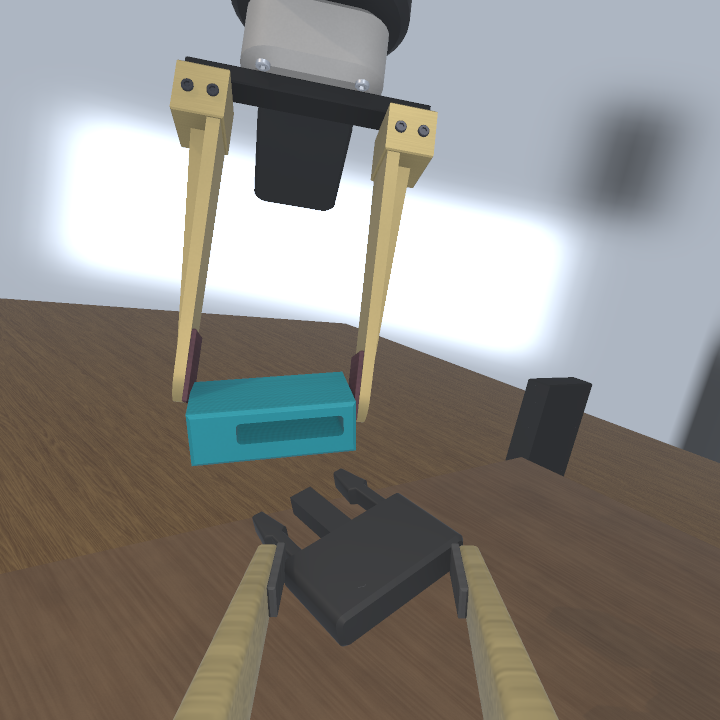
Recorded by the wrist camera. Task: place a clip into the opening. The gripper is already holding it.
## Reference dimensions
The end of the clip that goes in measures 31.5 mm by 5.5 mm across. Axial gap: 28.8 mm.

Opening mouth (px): (290, 430)
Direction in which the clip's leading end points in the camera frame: [-0.61, -0.28, 0.75]
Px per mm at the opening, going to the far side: 2.9
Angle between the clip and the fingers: 37.9 degrees
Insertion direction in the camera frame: [-0.19, -0.34, 0.92]
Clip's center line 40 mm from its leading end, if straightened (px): (319, 606)
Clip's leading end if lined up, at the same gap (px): (299, 478)
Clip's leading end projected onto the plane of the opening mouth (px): (292, 448)
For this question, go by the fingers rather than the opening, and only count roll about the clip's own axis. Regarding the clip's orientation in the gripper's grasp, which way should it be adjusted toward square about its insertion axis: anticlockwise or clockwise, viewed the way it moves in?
Clockwise
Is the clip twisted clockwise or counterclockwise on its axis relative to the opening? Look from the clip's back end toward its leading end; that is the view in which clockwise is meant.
Counterclockwise
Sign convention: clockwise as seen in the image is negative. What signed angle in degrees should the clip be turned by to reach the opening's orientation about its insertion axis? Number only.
-8.6
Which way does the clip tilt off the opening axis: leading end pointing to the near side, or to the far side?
Near side
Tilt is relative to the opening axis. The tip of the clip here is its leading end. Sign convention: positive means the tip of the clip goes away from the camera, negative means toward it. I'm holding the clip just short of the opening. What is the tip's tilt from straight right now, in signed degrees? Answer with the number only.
-3.1
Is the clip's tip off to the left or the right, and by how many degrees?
The left, 26.0°
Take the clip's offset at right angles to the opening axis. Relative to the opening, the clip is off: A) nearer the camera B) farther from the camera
B
